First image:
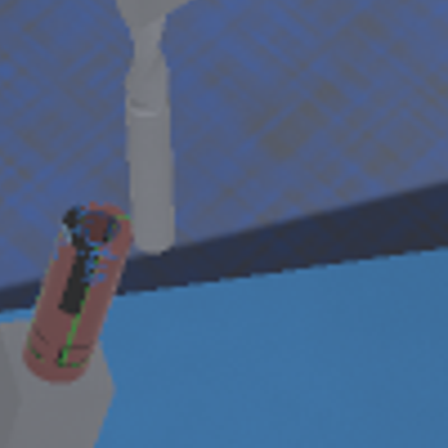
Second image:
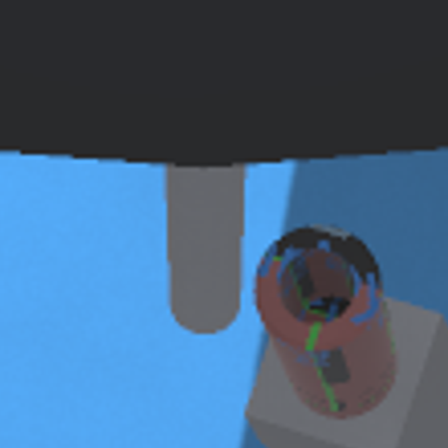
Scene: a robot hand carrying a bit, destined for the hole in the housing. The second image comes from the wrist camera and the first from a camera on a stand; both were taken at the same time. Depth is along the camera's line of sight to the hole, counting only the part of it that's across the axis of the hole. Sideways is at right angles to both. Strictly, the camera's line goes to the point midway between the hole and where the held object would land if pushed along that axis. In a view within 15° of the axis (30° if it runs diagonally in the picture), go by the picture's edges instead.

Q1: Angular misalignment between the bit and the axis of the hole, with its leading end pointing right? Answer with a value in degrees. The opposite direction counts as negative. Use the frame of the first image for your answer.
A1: 13
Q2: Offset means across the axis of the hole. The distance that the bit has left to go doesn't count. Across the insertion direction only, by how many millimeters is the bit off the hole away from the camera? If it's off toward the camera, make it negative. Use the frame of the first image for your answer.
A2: -3.1 mm
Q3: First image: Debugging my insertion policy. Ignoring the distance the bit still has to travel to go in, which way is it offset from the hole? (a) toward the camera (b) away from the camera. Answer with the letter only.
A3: a
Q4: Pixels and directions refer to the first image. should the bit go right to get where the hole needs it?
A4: no
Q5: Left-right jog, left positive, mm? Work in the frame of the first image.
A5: 6.5 mm
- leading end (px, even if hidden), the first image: [154, 239]
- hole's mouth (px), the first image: [98, 226]
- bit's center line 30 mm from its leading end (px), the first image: [145, 70]
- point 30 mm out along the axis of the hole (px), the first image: [154, 56]
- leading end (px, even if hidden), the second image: [205, 304]
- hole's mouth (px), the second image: [316, 286]
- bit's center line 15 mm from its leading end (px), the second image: [205, 196]
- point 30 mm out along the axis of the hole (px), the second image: [275, 159]
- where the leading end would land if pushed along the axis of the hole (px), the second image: [212, 318]
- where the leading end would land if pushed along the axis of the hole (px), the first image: [146, 262]
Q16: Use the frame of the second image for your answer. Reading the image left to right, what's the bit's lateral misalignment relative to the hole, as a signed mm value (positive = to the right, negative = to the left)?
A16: -6.9 mm
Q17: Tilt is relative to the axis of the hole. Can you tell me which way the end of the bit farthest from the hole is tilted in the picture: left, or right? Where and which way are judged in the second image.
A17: Right
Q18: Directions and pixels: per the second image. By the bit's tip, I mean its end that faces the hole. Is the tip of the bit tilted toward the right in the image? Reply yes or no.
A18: no
